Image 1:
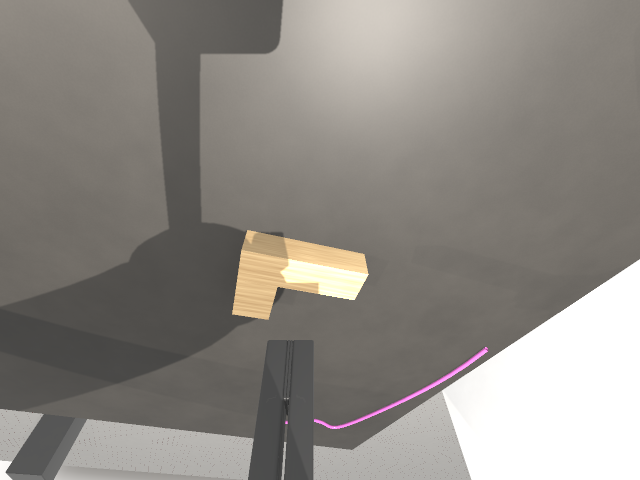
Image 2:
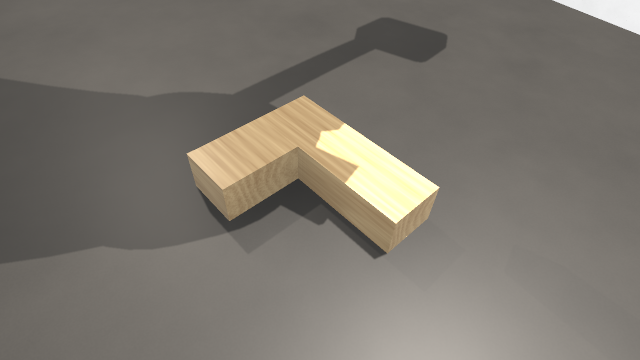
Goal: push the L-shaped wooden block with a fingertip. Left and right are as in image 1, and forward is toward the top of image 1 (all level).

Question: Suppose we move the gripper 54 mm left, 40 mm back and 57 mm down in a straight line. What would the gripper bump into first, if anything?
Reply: Nothing
